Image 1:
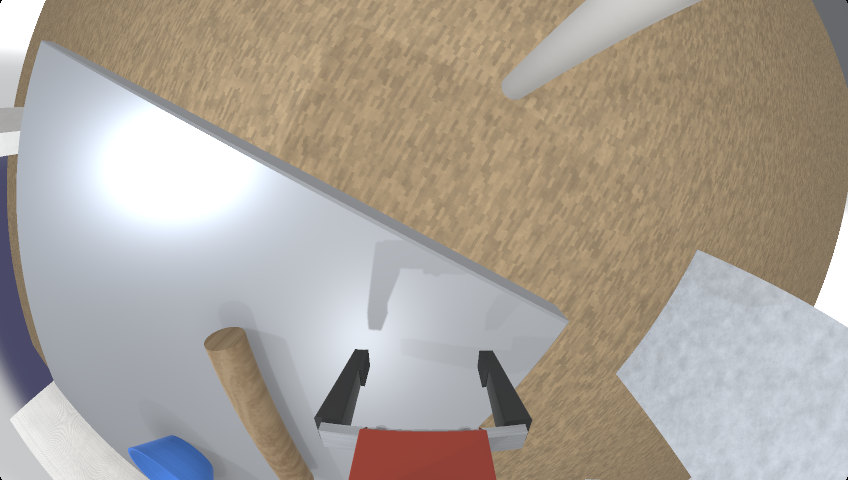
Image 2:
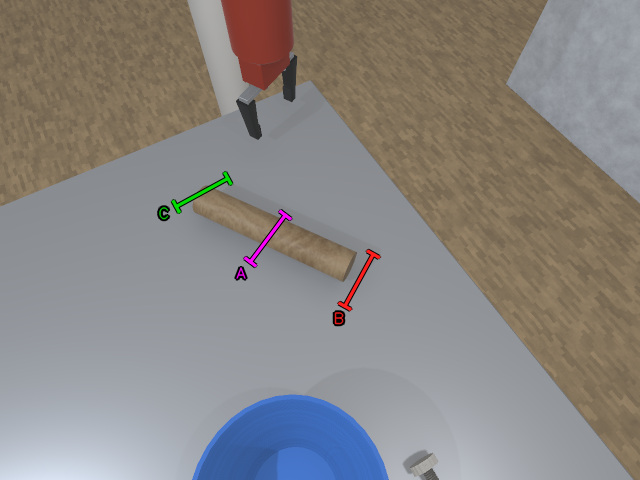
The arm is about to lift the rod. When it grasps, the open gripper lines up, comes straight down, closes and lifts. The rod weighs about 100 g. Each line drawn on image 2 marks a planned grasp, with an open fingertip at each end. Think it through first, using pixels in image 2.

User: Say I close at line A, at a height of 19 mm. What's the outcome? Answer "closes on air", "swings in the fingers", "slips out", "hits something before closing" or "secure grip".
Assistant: Open fingertips: (250, 261) and (285, 215)
Way in: clear.
The fingers overlap it by 15 mm from their tips.
Width at the pads: 33 mm
Once gripped, the pads press on it about 10° from head-on.
Weight: about 100 g
Center of mass: (272, 231), 1 mm horizontally from the middle of where it's gripped
The pads can hold that.
Answer: secure grip
